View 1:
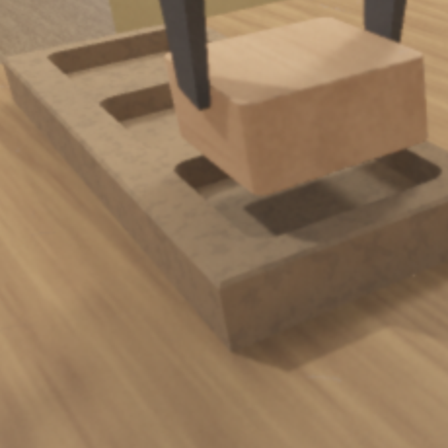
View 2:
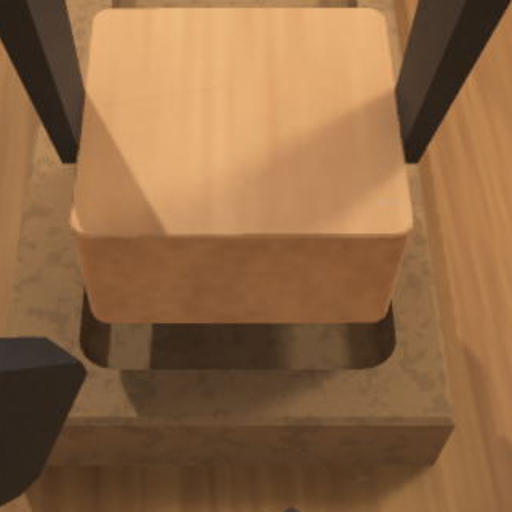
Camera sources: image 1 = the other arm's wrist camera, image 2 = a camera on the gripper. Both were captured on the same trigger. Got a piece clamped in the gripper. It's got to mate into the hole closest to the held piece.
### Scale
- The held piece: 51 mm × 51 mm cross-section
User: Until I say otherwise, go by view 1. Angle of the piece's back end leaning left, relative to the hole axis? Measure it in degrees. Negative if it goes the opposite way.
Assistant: 0
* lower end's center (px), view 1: (302, 137)
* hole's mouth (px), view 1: (305, 169)
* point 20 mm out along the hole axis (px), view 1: (296, 101)
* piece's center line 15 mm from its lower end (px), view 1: (295, 84)
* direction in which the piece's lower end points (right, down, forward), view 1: [0.05, 0.88, 0.48]
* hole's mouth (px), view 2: (236, 241)
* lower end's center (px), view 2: (238, 208)
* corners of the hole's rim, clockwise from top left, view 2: (99, 133), (372, 133), (399, 369), (76, 369)
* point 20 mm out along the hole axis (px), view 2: (238, 167)
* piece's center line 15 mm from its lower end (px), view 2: (239, 149)
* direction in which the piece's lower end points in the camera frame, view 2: [0.00, 0.47, 0.88]
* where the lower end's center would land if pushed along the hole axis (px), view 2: (237, 242)
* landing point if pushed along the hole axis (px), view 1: (306, 169)
